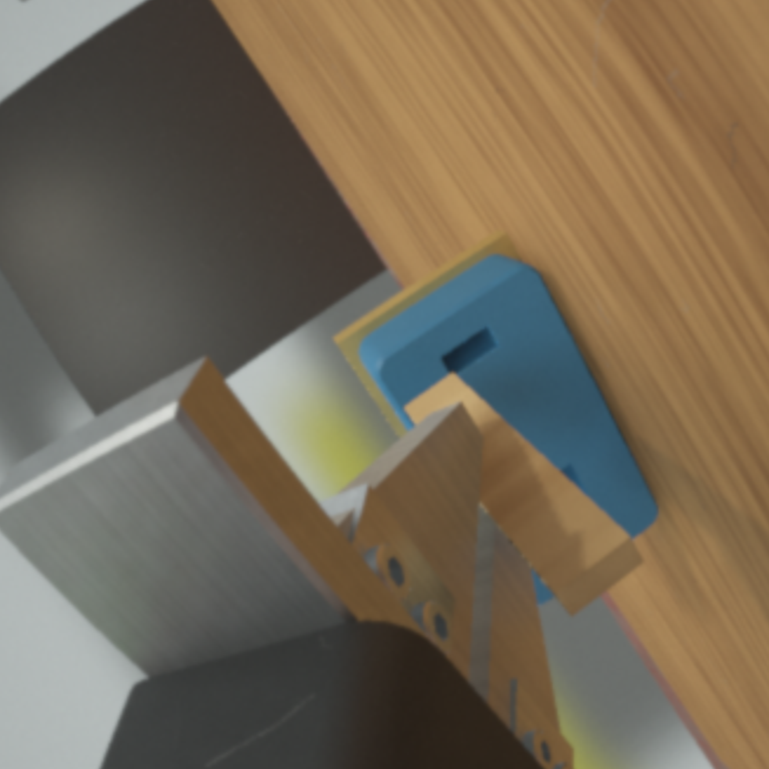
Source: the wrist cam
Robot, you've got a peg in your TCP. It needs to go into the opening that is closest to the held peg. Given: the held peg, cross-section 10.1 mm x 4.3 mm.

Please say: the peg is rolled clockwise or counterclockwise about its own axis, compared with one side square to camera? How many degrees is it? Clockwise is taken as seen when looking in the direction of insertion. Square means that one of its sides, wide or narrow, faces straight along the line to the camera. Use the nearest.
Clockwise, 8 degrees
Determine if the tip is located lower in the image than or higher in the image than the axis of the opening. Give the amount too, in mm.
Lower, 5.1 mm
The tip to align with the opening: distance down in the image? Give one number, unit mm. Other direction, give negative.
-5.1
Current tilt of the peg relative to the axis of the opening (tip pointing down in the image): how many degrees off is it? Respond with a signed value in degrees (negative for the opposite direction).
-2
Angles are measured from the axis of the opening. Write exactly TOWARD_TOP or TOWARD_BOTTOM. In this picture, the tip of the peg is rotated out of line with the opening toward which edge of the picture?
TOWARD_TOP
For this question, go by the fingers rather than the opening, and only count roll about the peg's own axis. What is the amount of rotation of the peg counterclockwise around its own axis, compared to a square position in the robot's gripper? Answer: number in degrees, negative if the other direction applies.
1
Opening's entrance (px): [470, 352]
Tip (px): [434, 399]
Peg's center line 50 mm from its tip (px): [565, 539]
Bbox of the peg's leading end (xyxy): [403, 372, 464, 426]
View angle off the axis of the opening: 24 degrees
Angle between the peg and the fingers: 27 degrees
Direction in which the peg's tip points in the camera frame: [-0.39, -0.38, 0.84]
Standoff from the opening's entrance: 8.9 mm
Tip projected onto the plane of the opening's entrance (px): [420, 384]
